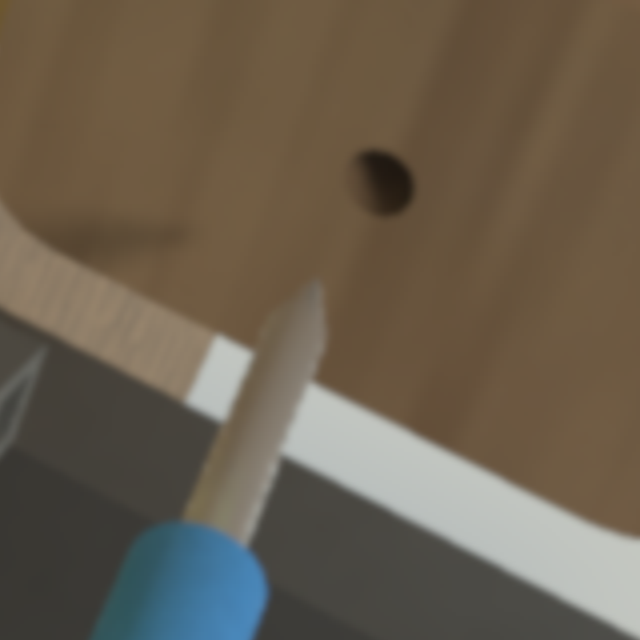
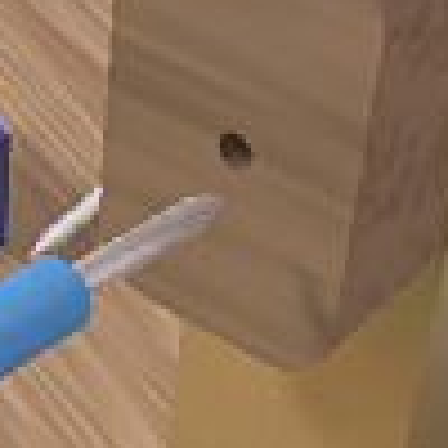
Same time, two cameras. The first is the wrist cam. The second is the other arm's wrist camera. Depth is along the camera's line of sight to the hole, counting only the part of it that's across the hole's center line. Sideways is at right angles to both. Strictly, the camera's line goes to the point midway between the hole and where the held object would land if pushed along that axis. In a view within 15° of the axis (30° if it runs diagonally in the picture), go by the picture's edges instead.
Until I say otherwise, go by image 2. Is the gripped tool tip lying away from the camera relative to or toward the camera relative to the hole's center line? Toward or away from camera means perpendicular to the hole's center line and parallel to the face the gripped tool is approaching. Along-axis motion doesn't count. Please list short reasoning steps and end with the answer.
Image 2: tip at (223, 196), hole at (235, 151)
Image 1: tip at (315, 281), hole at (379, 183)
Let g be the gap along the axis, d the offset away from image 2's camera, and s the offset downward in image 2
s ≈ 3.5 mm
In image 2 it looks 4.1 mm out along the axis: 0.72 g + 0.7 d - 0.01 s = 4.1
In image 1 it looks 0.7 mm across the axis (right is positive): -0.91 d - 0.41 s = 0.7
Solving: g = 8.0 mm, d = -2.3 mm
Answer: toward
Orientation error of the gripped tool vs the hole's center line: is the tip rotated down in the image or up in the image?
down
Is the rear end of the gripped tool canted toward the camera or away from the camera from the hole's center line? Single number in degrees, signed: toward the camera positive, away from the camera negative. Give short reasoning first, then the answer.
Tip at (223, 196)
30 mm back along its center line: (67, 289)
If it were straight, that would be at (52, 318)
The difference has a component of 26.4 px toward the camera
At about 5.93 px/mm, that's 26.4 / 5.93 = 4.5 mm
Its rear end leans asin(4.5 / 30) = 9° that way, so its tip points away from the camera
Answer: 9
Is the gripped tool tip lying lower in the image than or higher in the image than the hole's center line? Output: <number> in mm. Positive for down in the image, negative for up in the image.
3.5
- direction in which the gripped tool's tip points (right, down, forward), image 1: [0.29, -0.50, 0.82]
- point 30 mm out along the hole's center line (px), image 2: (71, 265)
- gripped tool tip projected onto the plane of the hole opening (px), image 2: (263, 167)
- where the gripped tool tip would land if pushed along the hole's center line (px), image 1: (355, 230)
